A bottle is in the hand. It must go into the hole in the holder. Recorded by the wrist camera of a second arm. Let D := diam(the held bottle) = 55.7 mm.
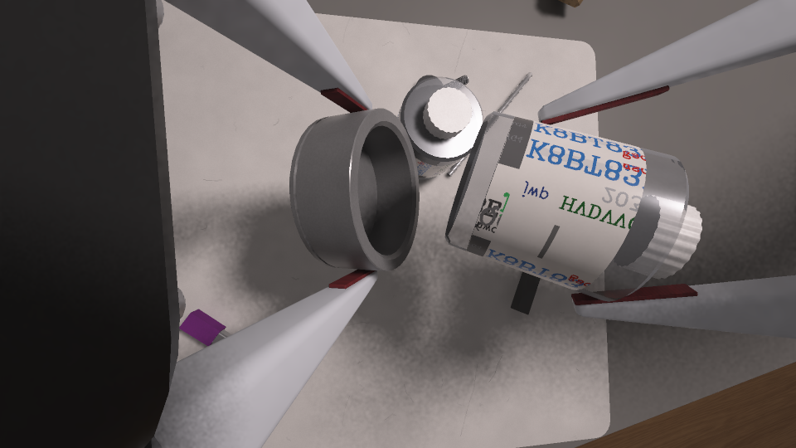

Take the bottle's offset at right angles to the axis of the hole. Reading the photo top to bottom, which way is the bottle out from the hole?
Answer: Toward the top
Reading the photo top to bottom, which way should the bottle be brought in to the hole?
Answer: Toward the bottom
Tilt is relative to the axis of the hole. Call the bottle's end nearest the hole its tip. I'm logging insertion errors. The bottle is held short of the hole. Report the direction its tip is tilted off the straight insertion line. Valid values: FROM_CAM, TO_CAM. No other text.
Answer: TO_CAM
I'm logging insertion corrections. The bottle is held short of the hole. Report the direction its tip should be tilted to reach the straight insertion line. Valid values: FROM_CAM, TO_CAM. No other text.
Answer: FROM_CAM
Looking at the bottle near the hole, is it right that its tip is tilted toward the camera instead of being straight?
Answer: Yes
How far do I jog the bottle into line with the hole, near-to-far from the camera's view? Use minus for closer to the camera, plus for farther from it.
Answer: +5.5 mm
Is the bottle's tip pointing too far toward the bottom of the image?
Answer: No
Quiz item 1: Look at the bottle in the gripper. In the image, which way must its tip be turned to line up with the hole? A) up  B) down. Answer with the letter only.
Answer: B
